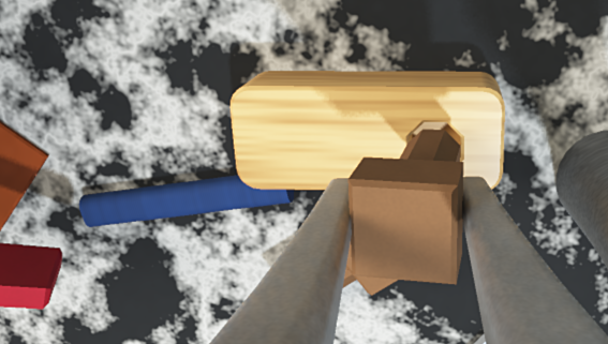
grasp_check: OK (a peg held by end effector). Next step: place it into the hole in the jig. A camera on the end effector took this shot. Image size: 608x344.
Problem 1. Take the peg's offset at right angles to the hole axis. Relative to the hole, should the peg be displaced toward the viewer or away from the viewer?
Away from the viewer
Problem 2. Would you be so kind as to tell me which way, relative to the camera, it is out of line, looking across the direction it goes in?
Toward the camera
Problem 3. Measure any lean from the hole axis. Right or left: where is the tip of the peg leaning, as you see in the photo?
right
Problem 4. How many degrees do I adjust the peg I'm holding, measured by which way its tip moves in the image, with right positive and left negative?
-6°
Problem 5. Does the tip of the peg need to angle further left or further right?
Further left
